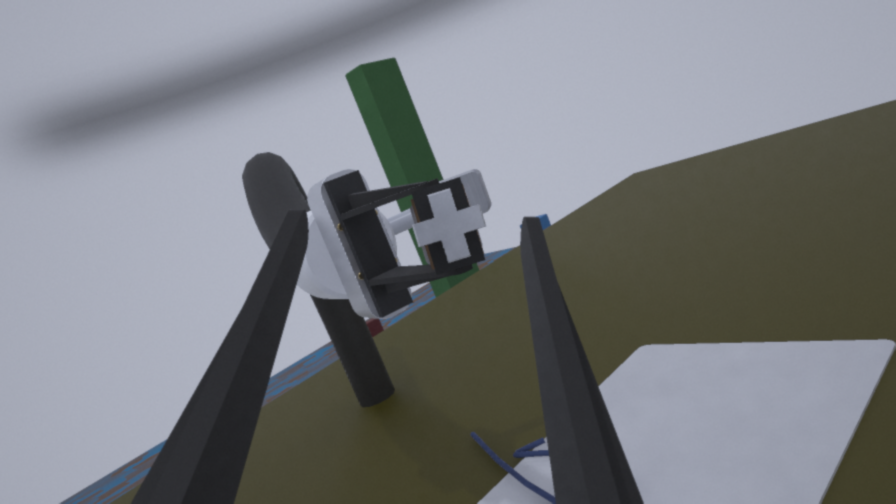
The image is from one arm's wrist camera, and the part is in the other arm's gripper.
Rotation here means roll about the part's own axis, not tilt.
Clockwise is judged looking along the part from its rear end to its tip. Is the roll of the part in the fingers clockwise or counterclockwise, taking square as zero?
Counterclockwise

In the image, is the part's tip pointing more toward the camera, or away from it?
Toward

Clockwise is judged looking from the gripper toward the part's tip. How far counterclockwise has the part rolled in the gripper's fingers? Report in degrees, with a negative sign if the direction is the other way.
+5

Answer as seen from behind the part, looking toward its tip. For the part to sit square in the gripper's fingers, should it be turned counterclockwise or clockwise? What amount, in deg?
Clockwise, 5°
